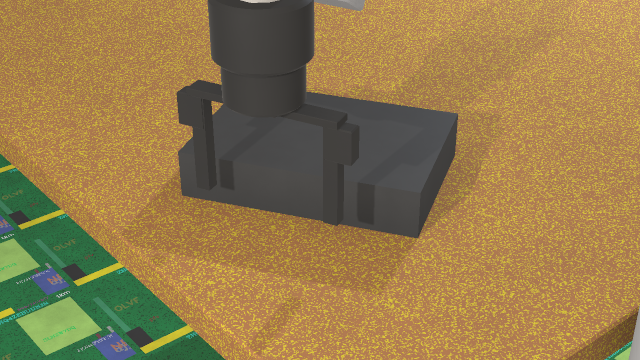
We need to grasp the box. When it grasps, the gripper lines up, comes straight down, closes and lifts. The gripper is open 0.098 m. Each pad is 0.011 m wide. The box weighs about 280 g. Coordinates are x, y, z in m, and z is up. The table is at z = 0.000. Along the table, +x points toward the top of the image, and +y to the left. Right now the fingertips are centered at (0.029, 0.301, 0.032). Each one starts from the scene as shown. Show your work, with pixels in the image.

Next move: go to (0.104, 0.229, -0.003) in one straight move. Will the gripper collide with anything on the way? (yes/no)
Path of the gripper's tip: (268, 202) to (359, 190)
Height above the table: 0.032 m to -0.003 m
After 0.025 m, a finger hits the box at (226, 160).
Answer: yes

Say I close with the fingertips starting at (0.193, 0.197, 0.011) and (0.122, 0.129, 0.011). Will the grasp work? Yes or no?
Open fingertips: (391, 126) and (476, 164)
Their height above the table: 0.011 m
Way in: clear.
The fingers overlap it by 0.030 m from their tips.
They meet a corner or a slope.
That's too steep for friction to hold.
Answer: No
